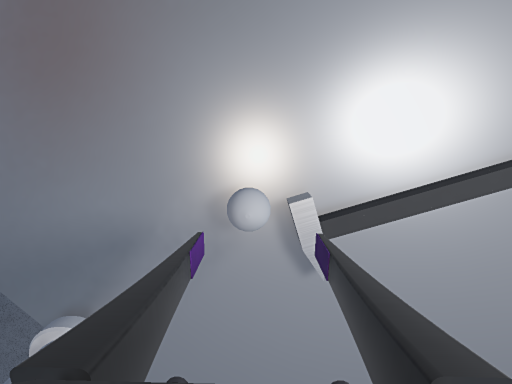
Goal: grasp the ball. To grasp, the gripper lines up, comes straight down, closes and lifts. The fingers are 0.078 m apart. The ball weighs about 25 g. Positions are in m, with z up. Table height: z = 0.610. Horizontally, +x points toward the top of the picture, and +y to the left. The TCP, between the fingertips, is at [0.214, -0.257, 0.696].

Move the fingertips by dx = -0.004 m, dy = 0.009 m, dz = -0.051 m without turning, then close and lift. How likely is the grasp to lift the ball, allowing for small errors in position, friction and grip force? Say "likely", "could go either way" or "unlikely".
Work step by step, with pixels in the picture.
Open fingertips: [208, 223] and [292, 224]
Their height above the table: 0.036 m
Way in: clear.
The fingers overlap it by 0.007 m from their tips.
They meet a corner or a slope.
That's too steep for friction to hold.
Answer: unlikely
